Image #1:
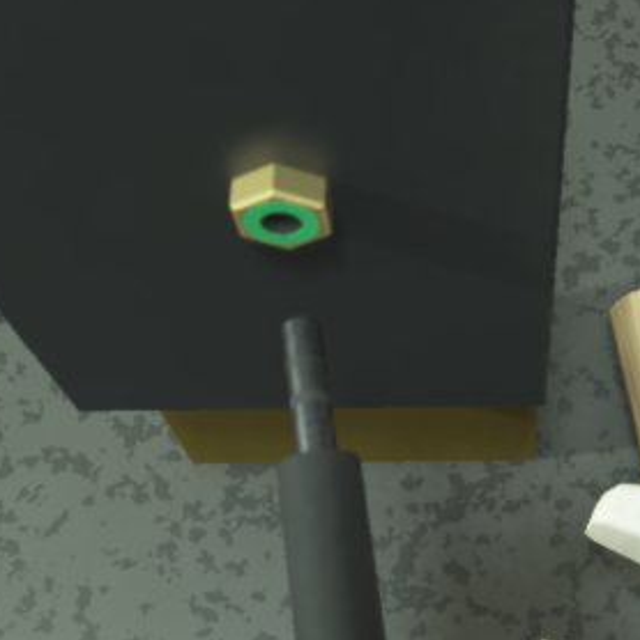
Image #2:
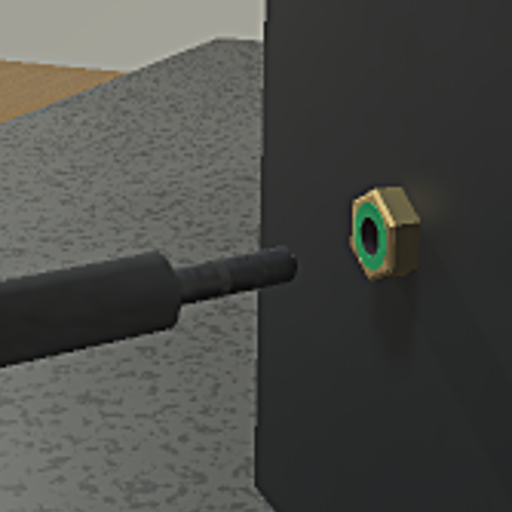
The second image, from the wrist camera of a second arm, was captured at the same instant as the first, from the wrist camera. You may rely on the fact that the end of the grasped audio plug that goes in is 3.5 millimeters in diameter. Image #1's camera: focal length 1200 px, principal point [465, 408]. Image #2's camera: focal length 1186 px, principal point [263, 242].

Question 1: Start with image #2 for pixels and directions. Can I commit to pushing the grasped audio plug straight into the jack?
Not yet. Tilt the grasped audio plug's back end 4° toward the top of the picture and 9° away from the viewer, pivoting on its tip. Shift the grasped audio plug 2 mm toward the top of the picture and 2 mm away from the viewer. Then push it straight in.
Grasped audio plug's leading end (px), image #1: [300, 321]
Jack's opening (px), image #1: [281, 223]
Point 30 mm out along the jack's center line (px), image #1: [258, 534]
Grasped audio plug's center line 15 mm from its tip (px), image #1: [319, 476]
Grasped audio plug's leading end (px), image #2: [290, 263]
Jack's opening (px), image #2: [370, 236]
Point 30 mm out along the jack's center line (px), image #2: [78, 271]
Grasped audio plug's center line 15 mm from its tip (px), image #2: [151, 292]
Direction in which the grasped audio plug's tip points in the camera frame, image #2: [0.84, -0.17, 0.52]
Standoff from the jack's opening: 10 mm
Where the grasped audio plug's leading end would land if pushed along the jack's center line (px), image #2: [379, 251]
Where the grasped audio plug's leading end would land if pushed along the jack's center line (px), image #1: [306, 228]
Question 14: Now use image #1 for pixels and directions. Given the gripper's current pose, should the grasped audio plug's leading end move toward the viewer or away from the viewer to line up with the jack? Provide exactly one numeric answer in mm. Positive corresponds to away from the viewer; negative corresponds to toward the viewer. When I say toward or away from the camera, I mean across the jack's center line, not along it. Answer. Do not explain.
-1
